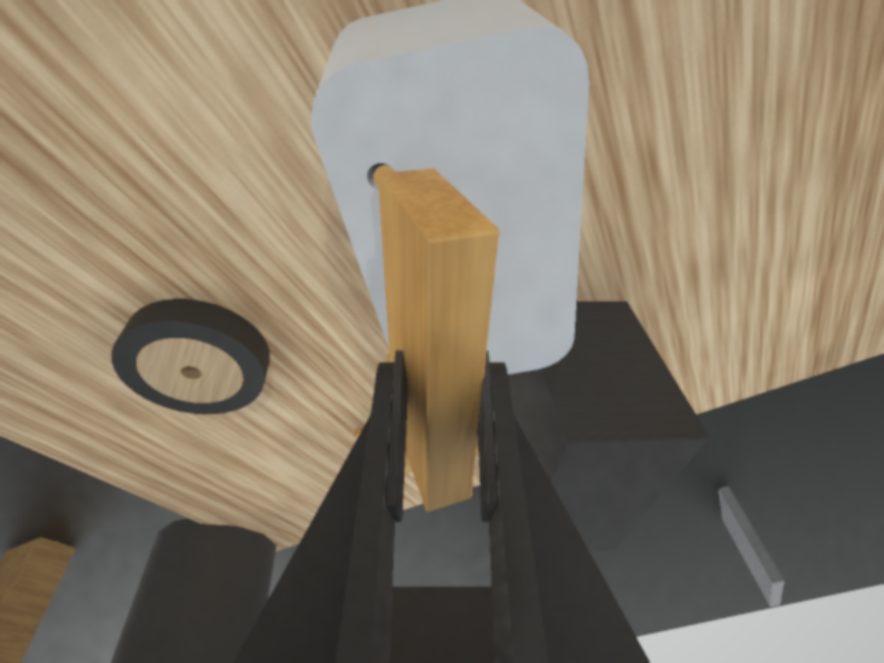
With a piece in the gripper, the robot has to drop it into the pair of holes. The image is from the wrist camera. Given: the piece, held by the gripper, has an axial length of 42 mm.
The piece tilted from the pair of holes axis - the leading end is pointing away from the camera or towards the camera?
Away

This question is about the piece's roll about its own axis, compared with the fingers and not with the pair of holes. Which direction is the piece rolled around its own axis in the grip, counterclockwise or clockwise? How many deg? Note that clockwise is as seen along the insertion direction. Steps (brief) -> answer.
Across its leading end, its midline runs from (380, 280) to (399, 277)
Square in the fingers, that would run from (380, 280) to (399, 276)
So it's rolled about 1° clockwise
=> Clockwise, 1°

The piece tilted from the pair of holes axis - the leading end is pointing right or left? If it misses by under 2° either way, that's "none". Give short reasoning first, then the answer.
Leading end at (390, 278)
30 mm back along its center line: (431, 358)
If it were straight, that would be at (391, 375)
The difference has a component of 40.7 px right
At about 5.42 px/mm, that's 40.7 / 5.42 = 7.5 mm
Its tail end leans asin(7.5 / 30) = 14° that way, so its leading end points left
=> Left

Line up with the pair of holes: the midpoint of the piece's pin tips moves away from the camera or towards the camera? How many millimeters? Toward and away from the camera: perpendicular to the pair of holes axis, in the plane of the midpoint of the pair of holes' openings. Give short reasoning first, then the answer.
Leading end at (390, 278), pair of holes at (405, 267)
Gap along the axis ≈ 6.2 mm
Pushed straight in, it lands at (389, 263)
Its miss has a component of 4.7 px towards the camera
Scale that way ≈ 3.38 px/mm
Offset = 4.7 / 3.38 = 1.4 mm
=> Away, 1.4 mm

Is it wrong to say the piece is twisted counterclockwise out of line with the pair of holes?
Yes

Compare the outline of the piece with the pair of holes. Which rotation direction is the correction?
Counterclockwise
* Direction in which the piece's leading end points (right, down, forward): [-0.34, -0.57, 0.74]
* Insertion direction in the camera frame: [-0.09, -0.68, 0.72]
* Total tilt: 16°
